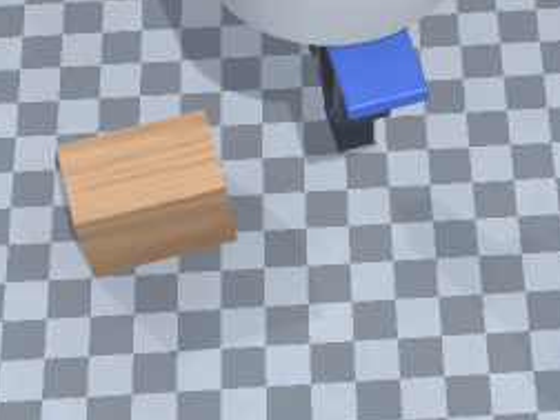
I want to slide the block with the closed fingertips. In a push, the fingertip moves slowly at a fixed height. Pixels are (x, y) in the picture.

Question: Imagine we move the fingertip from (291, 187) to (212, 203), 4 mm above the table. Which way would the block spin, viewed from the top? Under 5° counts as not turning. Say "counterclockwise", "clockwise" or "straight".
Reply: straight
